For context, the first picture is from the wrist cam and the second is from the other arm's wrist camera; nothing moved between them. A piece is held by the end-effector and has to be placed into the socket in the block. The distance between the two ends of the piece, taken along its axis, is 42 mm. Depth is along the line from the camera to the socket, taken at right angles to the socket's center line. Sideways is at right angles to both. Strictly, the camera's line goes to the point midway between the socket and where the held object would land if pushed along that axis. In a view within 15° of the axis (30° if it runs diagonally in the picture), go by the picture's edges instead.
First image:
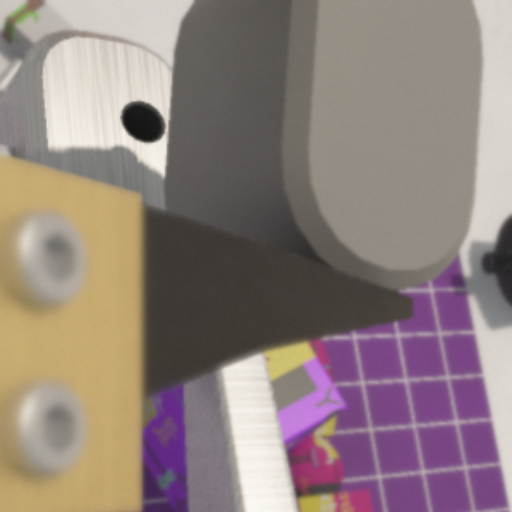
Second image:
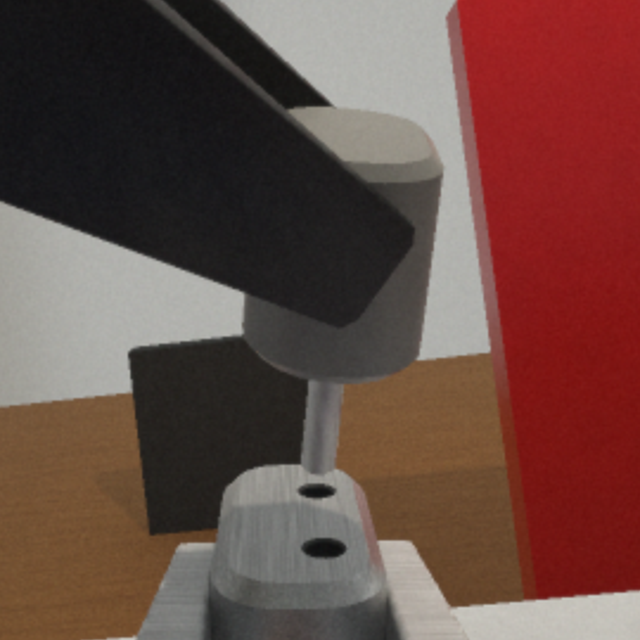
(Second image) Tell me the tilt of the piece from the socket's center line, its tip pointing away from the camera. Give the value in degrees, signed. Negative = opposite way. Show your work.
If it were straight, the piece would be seen about 72° from end-on
It's seen about 59° from end-on
Its back end leans 72 - 59 = 13° closer to the camera, so its tip points farther from the camera
Answer: 13
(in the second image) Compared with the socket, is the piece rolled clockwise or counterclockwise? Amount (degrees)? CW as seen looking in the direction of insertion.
Clockwise, 4 degrees
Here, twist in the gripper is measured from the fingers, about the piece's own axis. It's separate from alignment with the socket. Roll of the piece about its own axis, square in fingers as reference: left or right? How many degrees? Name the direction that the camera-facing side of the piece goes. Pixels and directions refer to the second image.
Left, 4 degrees
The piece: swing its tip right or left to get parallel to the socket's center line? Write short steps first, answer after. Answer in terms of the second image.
Tip at (320, 427)
30 mm back along its center line: (341, 222)
If it were straight, that would be at (319, 211)
The difference has a component of 21.4 px right
At about 7.39 px/mm, that's 21.4 / 7.39 = 2.9 mm
Its back end leans asin(2.9 / 30) = 6° that way, so its tip points left
Answer: Right
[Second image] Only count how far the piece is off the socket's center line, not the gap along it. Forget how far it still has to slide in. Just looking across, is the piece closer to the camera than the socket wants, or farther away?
closer
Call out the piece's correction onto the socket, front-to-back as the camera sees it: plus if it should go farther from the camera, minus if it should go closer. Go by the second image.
+2.7 mm
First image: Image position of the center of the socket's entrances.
(150, 189)
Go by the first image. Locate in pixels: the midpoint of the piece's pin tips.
(190, 167)
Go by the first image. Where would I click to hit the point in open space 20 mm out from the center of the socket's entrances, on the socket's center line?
(210, 124)
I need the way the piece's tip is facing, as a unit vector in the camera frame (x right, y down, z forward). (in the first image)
[-0.68, 0.00, 0.74]
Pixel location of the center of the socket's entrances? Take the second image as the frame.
(320, 517)
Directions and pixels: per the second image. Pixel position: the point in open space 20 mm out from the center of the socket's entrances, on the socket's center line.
(319, 375)
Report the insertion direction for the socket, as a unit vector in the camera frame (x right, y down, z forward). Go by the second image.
[0.00, 1.00, -0.01]
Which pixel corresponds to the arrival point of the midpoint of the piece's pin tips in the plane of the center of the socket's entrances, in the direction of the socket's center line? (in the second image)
(320, 525)
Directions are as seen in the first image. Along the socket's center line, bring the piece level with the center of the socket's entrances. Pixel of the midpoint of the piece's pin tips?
(151, 209)
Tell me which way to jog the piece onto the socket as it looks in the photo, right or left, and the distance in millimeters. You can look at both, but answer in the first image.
Left, 1.7 millimeters
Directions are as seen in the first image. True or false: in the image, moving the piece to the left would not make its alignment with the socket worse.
True
